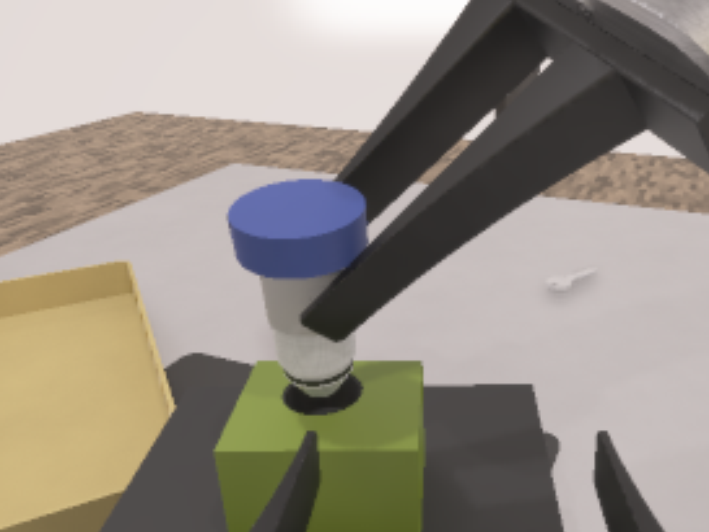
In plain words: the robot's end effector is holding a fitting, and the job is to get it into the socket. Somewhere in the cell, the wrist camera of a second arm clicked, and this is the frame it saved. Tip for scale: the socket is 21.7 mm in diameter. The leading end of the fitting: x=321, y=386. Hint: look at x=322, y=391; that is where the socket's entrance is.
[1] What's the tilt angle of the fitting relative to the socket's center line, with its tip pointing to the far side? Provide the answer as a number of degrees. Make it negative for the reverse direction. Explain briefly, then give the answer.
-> If it were straight, the fitting would be seen about 57° from end-on
It's seen about 50° from end-on
Its top leans 57 - 50 = 7° to the near side, so its tip points to the far side
=> +7

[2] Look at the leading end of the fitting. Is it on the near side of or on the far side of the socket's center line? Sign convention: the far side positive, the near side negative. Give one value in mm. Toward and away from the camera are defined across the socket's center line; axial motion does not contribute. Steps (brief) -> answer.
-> Tip at x=321, y=386, socket at x=322, y=391
Gap along the axis ≈ 1.6 mm
Pushed straight in, it lands at x=322, y=390
Its miss has a component of 0.8 px to the far side
Scale that way ≈ 1.9 px/mm
Offset = 0.8 / 1.9 = 0.4 mm
=> +0.4

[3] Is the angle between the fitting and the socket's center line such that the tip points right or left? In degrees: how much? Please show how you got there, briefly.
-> Tip at x=321, y=386
50 mm back along its center line: x=301, y=236
If it were straight, that would be at x=306, y=226
The difference has a component of 5.9 px left
At about 3.96 px/mm, that's 5.9 / 3.96 = 1.5 mm
Its top leans asin(1.5 / 50) = 2° that way, so its tip points right
=> Right, 2 degrees

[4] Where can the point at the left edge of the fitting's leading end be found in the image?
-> x=305, y=388

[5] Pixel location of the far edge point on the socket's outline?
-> x=321, y=371

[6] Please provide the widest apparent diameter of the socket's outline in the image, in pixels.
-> 75 px

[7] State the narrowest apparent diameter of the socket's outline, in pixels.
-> 41 px

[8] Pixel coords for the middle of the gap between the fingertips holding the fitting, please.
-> x=301, y=299

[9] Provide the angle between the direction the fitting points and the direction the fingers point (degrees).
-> 50 degrees

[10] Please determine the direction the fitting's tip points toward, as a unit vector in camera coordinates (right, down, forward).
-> [0.00, 0.85, 0.53]
